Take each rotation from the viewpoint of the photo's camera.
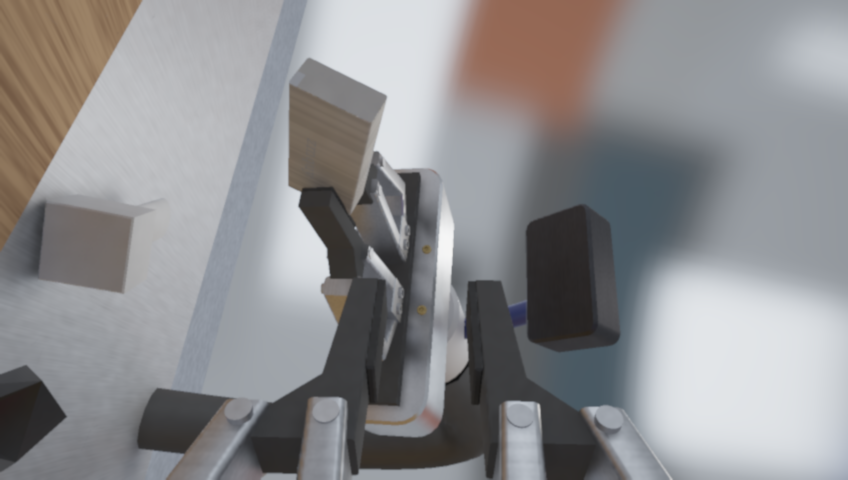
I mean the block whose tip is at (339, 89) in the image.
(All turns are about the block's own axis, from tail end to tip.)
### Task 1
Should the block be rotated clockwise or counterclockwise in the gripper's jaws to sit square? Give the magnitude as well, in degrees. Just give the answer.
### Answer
counterclockwise, 18°
